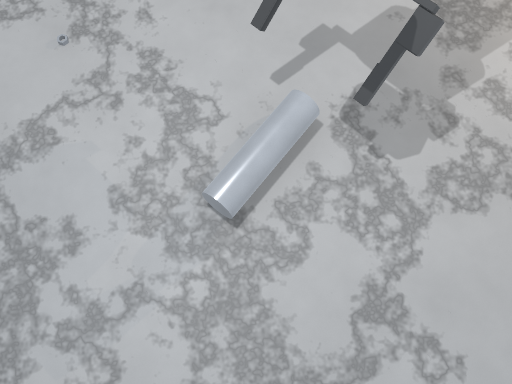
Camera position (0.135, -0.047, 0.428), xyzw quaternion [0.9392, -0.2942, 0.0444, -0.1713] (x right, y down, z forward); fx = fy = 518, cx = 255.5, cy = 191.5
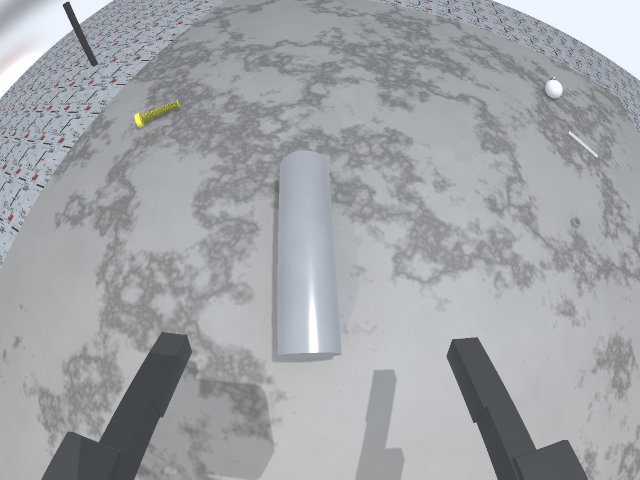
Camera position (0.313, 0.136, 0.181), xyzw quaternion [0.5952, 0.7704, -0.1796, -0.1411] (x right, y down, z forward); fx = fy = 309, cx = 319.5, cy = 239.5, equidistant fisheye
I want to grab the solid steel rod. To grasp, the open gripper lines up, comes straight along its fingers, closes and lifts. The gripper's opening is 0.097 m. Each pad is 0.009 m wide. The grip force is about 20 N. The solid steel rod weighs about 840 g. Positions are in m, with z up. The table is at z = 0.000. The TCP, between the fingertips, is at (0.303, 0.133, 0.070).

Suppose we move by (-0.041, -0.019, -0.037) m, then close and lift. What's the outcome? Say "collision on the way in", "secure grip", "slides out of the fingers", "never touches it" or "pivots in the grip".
slides out of the fingers

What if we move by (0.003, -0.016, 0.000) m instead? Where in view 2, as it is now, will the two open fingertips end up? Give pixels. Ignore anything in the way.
(153, 335) and (408, 346)

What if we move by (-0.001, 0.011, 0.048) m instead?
(152, 323) and (553, 320)
